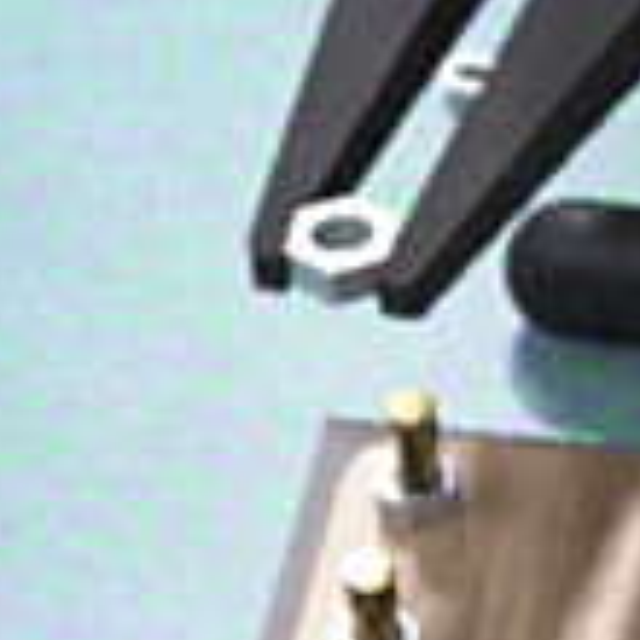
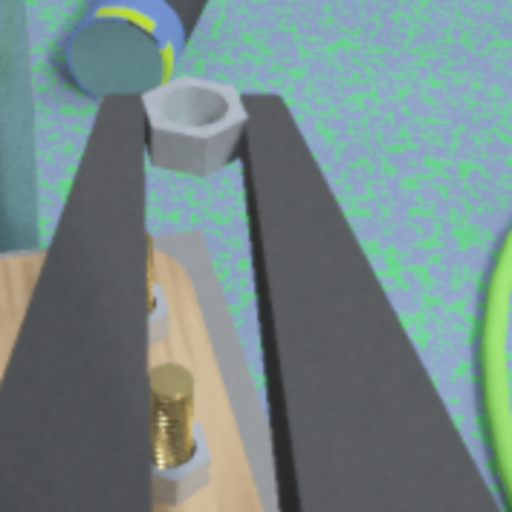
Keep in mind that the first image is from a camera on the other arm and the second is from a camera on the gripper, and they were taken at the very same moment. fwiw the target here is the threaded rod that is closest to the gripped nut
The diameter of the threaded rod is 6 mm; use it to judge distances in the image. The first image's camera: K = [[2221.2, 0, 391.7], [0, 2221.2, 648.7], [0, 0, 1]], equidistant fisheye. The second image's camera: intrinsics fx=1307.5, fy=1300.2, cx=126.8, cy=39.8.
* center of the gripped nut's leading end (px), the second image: [192, 146]
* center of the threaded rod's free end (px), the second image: [170, 379]
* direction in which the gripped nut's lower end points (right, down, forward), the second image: [0.00, 0.84, 0.53]
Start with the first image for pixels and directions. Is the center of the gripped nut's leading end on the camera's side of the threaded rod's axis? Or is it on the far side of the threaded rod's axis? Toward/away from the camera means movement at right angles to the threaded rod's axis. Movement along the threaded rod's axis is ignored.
far side
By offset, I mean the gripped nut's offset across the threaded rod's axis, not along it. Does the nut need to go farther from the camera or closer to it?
Closer to the camera, by 4.5 mm.
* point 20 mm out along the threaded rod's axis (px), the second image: [173, 255]
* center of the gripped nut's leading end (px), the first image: [345, 273]
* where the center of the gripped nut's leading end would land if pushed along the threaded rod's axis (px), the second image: [183, 407]
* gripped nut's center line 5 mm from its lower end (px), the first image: [342, 234]
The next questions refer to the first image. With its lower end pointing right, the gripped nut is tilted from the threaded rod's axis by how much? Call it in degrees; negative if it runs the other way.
0
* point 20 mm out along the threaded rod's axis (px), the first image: [356, 438]
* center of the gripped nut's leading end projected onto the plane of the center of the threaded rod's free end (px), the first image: [370, 537]
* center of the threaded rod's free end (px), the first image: [368, 568]
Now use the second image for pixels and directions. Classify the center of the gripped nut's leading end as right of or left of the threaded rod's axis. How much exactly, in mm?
right, 1.7 mm
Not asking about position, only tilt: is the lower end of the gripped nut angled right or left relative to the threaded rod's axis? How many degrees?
0°
